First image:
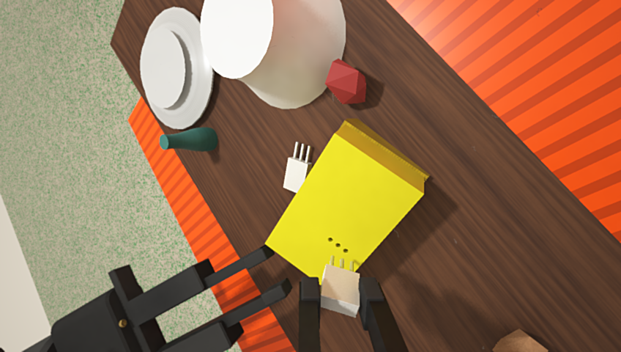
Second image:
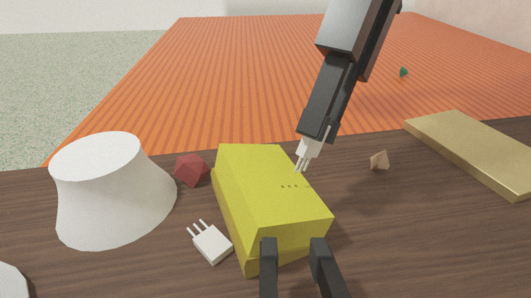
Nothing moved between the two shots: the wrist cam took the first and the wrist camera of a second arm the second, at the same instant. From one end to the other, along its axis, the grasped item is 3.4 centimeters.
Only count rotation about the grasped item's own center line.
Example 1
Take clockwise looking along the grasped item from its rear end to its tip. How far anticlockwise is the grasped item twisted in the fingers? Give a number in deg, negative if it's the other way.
-12
